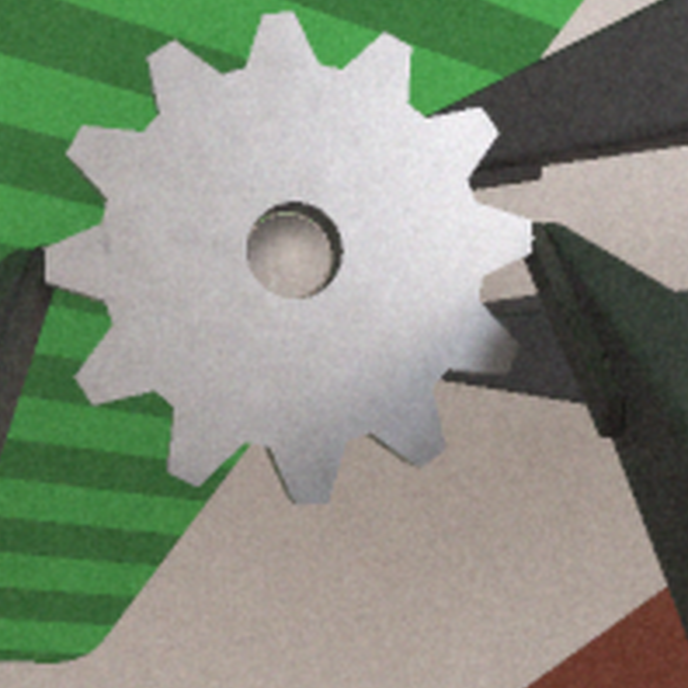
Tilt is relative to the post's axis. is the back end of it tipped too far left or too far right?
right
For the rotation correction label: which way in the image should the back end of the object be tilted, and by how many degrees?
Left, 6°
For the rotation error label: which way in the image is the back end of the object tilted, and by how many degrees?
Right, 6°
